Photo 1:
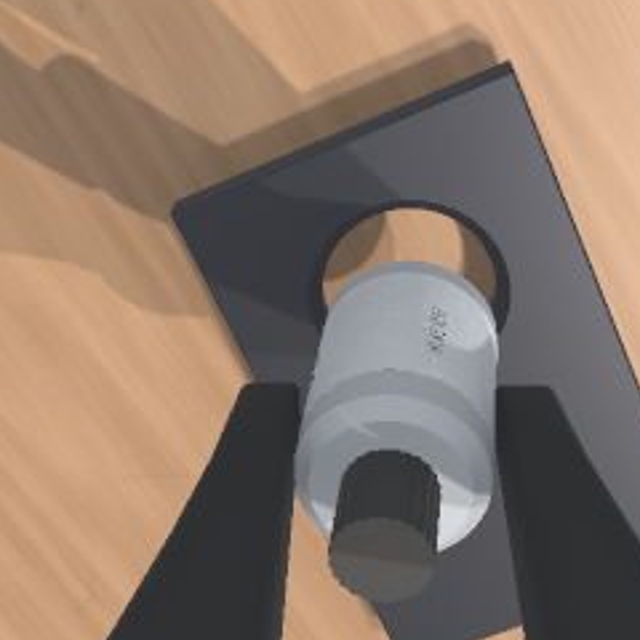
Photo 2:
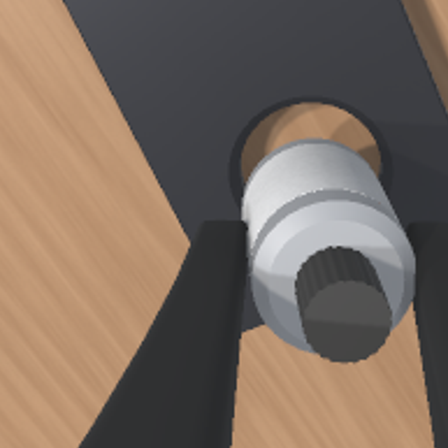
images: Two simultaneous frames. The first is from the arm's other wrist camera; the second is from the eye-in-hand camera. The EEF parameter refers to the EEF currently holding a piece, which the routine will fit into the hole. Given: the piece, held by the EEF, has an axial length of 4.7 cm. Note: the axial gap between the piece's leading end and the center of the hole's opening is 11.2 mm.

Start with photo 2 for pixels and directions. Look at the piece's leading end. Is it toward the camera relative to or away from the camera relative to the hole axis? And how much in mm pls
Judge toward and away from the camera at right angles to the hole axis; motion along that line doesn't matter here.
0.0 mm

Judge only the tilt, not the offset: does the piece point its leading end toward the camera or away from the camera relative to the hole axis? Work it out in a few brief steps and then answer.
If it were straight, the piece would be seen about 24° from end-on
It's seen about 19° from end-on
Its back end leans 24 - 19 = 5° toward the camera, so its leading end points away from the camera
=> away

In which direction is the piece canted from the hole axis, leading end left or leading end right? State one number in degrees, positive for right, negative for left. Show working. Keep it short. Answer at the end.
Leading end at (311, 201)
30 mm back along its center line: (332, 270)
If it were straight, that would be at (312, 292)
The difference has a component of 20.1 px right
At about 7.4 px/mm, that's 20.1 / 7.4 = 2.7 mm
Its back end leans asin(2.7 / 30) = 5° that way, so its leading end points left
=> -5
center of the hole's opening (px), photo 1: (409, 296)
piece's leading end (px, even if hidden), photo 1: (411, 329)
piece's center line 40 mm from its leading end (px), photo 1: (387, 517)
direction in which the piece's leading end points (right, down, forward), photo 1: [0.10, -0.51, 0.86]
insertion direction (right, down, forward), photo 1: [0.01, -0.41, 0.91]
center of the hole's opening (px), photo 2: (310, 174)
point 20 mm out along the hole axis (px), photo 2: (311, 225)
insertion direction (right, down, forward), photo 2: [0.01, -0.40, 0.92]
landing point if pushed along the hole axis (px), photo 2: (310, 174)
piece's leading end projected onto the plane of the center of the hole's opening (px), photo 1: (409, 296)
